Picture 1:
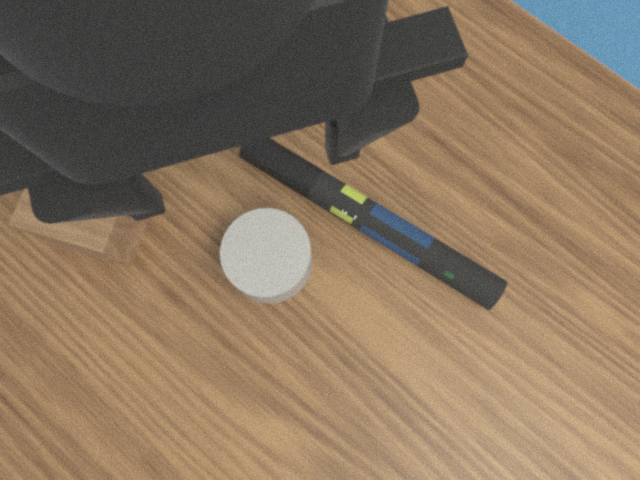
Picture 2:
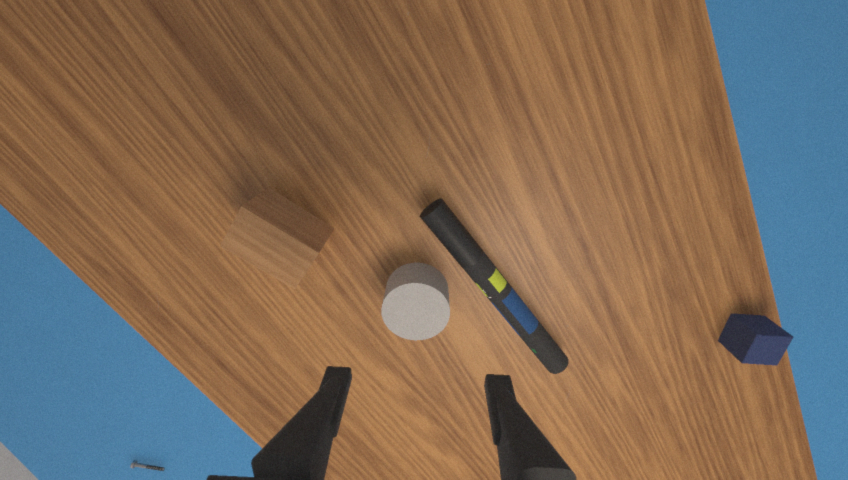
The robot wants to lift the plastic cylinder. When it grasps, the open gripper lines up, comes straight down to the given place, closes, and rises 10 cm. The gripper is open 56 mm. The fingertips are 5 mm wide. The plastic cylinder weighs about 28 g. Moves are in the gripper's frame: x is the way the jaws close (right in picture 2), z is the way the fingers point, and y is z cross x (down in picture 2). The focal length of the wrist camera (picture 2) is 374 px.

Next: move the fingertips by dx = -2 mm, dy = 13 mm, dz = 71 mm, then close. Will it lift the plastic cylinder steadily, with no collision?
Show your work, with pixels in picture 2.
Open fingertips: [372, 304] and [464, 309]
Their height above the table: 15 mm
Way in: clear.
The fingers overlap it by 10 mm from their tips.
Width at the pads: 39 mm
Once gripped, the pads press on it head-on.
Weight: about 28 g
Center of mass: [416, 300], 2 mm horizontally from the middle of where it's gripped
The pads can hold that.
Answer: Yes.

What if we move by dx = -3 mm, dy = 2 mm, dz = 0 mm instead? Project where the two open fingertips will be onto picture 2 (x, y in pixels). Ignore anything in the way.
[344, 377] and [476, 383]

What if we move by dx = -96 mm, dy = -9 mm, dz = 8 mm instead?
[132, 333] and [261, 340]

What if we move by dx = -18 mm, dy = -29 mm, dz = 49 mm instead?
[334, 256] and [443, 262]

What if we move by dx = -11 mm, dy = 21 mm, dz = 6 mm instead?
[332, 397] and [454, 403]
